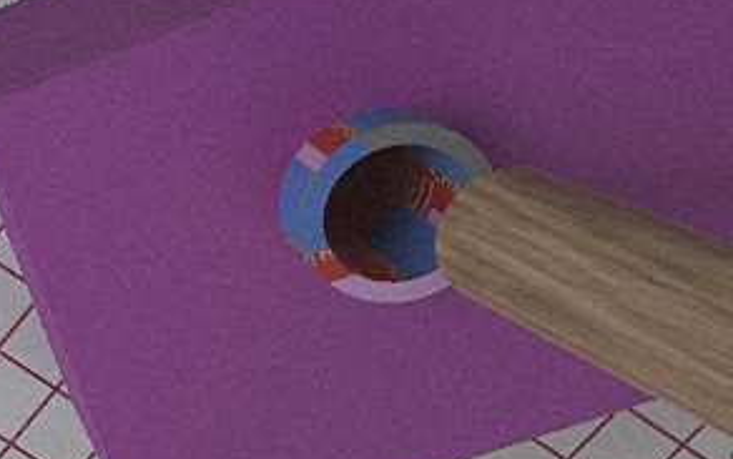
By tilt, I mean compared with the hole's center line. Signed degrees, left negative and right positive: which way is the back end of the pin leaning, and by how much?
+10°
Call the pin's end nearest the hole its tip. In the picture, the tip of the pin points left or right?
left
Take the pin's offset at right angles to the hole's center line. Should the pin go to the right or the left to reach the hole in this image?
The left
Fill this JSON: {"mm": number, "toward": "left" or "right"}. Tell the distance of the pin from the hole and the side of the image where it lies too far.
{"mm": 9.6, "toward": "right"}
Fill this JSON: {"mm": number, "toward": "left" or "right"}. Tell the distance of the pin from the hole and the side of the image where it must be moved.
{"mm": 9.6, "toward": "left"}
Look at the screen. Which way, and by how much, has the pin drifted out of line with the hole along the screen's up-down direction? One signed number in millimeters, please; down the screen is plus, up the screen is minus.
+1.3 mm
